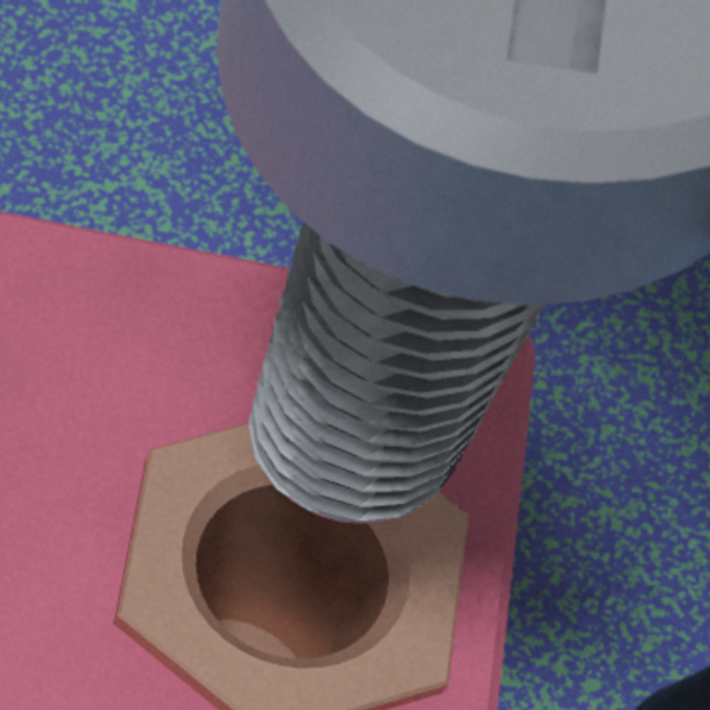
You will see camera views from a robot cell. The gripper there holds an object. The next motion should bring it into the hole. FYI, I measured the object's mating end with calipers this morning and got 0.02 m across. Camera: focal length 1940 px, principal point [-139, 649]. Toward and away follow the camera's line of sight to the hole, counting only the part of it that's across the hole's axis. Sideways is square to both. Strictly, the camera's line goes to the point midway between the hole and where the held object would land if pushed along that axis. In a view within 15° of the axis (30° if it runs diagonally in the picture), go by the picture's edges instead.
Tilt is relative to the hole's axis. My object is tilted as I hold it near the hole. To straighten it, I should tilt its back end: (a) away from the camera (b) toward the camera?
a
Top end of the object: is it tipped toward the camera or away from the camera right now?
toward
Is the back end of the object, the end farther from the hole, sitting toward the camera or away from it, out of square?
Toward the camera
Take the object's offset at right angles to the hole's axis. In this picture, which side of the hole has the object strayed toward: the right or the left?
It has strayed toward the left.
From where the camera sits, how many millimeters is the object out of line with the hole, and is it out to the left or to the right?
0.6 mm, to the left
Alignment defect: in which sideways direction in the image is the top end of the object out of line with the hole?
Left
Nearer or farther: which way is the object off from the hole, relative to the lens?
Nearer
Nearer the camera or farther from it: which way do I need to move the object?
Farther from it.
